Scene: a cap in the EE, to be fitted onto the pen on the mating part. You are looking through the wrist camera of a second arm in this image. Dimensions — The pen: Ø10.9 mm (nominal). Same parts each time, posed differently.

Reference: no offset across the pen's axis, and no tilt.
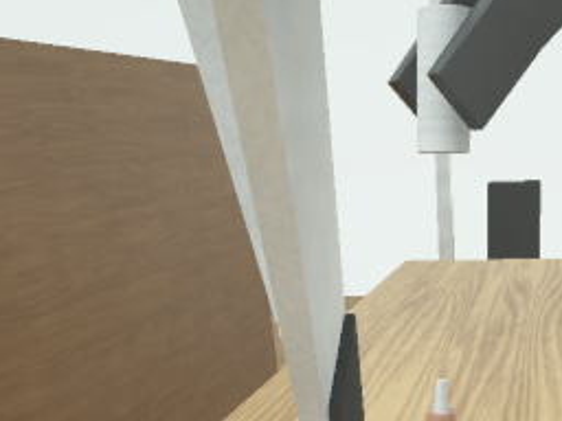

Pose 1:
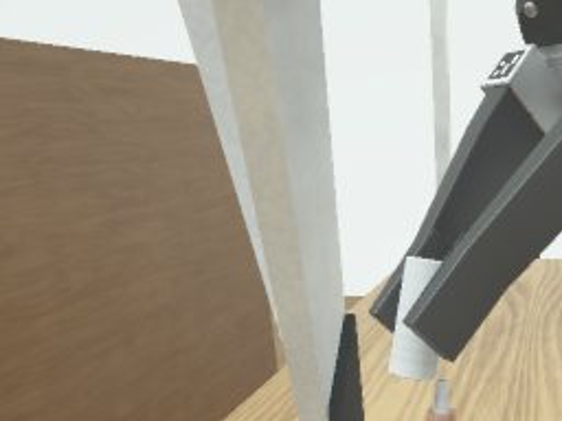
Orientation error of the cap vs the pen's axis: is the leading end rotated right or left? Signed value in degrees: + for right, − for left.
-10
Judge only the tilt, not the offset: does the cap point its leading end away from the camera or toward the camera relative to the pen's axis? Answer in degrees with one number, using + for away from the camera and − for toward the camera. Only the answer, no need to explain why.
-3
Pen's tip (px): (441, 380)

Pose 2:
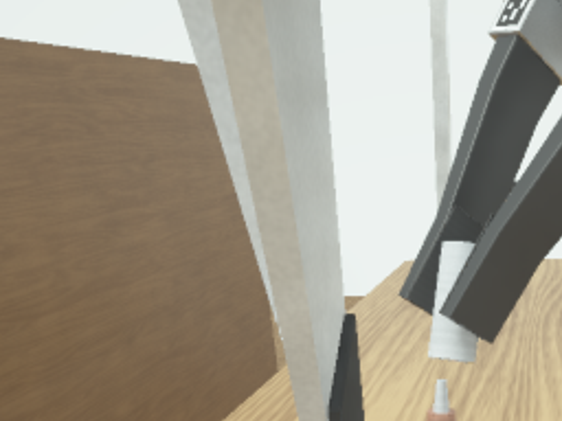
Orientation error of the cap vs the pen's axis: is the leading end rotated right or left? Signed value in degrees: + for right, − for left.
-7
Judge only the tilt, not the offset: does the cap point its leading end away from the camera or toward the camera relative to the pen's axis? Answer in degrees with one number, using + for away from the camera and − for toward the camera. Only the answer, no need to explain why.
-13
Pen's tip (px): (441, 380)

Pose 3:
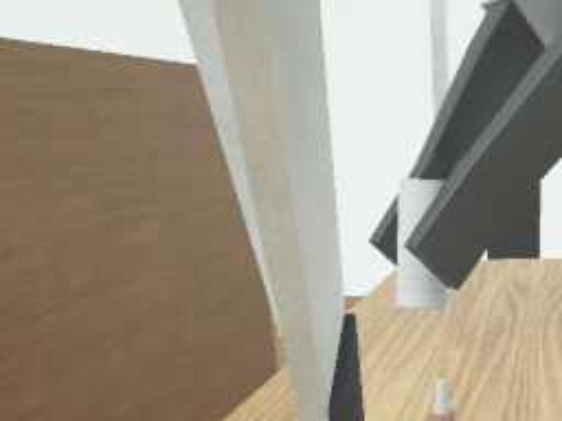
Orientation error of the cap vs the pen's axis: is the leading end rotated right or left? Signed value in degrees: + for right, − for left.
-2
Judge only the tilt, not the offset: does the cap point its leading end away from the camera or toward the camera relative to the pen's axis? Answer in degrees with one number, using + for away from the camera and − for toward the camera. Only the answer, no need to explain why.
-3
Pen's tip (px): (441, 380)
